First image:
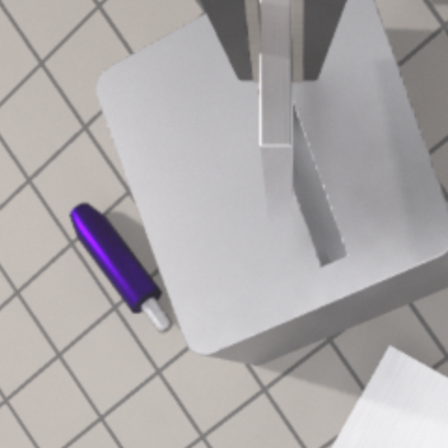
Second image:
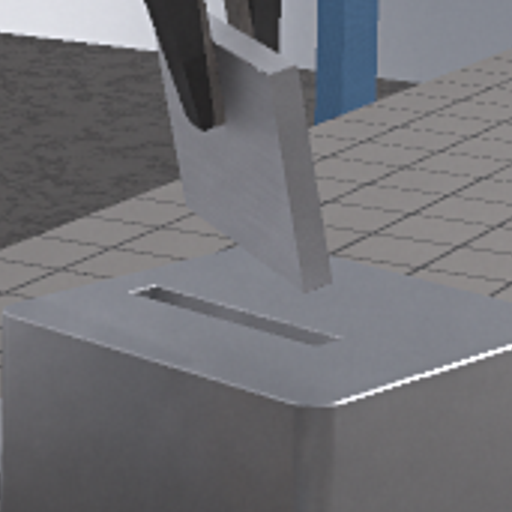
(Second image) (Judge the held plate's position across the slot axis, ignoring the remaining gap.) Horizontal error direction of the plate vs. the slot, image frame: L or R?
R

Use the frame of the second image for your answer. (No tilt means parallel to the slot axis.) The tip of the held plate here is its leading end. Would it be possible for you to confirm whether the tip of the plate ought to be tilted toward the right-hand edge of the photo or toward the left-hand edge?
It ought to be tilted toward the left-hand edge.

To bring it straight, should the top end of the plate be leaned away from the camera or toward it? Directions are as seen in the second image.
Lean it 13 degrees away from the camera.

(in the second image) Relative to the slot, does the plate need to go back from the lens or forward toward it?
Back from the lens, 5 mm.

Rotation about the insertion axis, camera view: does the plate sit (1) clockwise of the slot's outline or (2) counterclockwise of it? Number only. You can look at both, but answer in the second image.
1

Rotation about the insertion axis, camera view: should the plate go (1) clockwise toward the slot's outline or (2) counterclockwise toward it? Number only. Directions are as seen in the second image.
2
